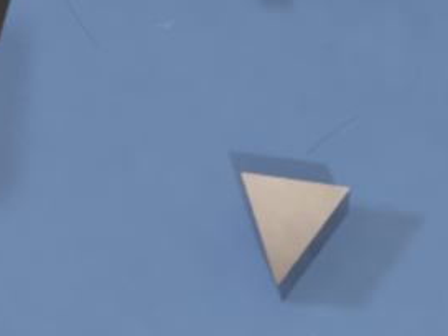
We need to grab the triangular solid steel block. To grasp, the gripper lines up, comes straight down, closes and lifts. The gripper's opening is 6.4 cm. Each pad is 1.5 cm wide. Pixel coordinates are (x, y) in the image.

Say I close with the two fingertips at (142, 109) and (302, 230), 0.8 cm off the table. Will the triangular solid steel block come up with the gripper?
No
